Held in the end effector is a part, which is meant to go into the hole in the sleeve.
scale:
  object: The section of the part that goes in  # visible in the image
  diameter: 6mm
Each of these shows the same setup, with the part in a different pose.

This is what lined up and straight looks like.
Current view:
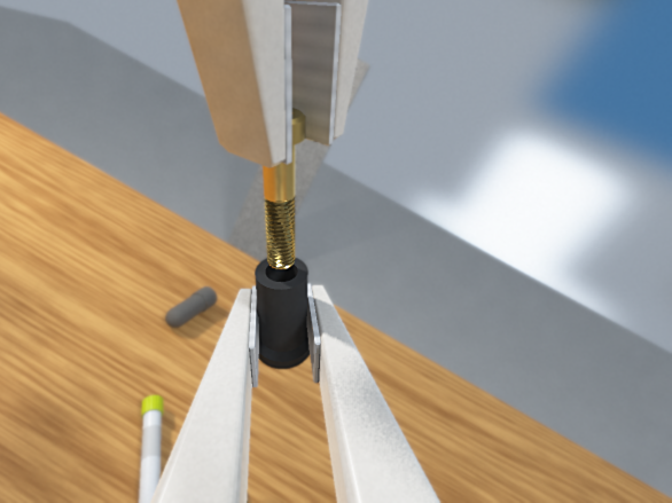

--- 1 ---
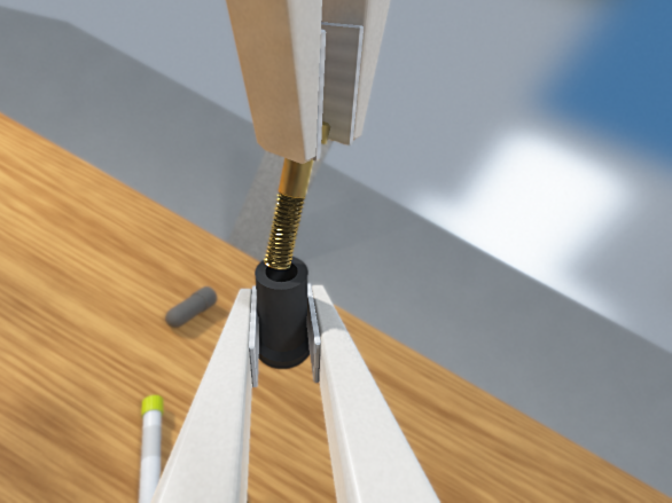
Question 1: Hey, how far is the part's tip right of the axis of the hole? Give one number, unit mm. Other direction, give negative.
-1
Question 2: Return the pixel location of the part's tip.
(277, 264)

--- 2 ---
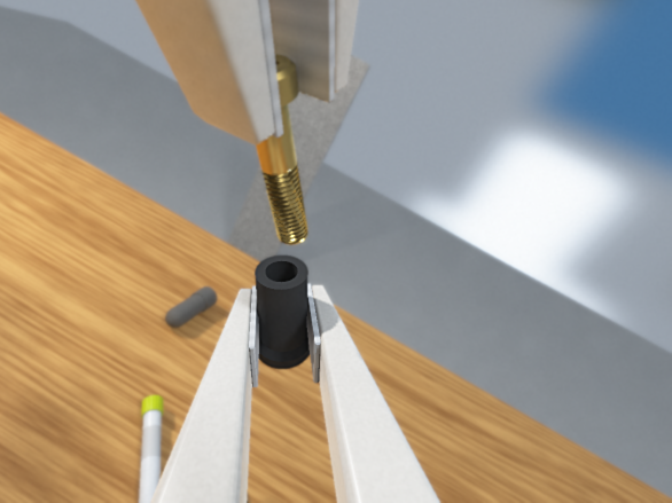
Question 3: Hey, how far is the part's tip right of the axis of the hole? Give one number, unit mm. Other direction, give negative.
2
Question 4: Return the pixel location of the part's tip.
(293, 234)

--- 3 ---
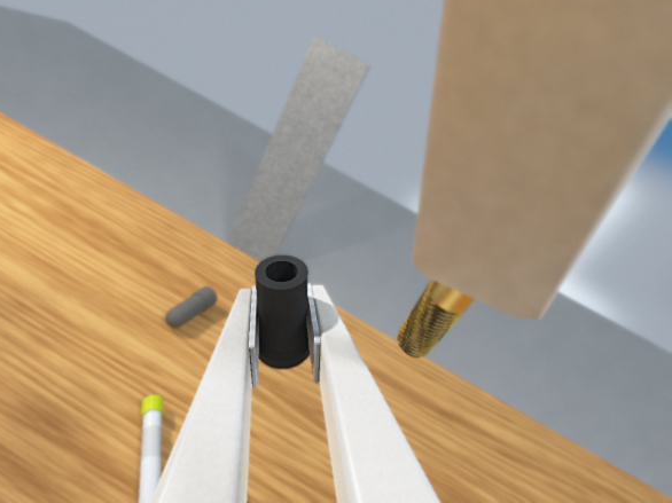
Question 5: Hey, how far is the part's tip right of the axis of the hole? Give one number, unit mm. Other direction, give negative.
26
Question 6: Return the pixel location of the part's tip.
(413, 341)

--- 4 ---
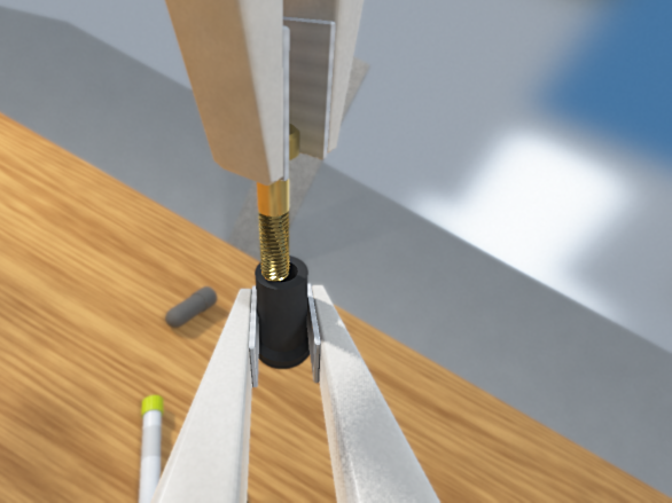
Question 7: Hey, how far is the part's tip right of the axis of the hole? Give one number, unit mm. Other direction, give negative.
-1
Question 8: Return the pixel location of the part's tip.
(275, 272)
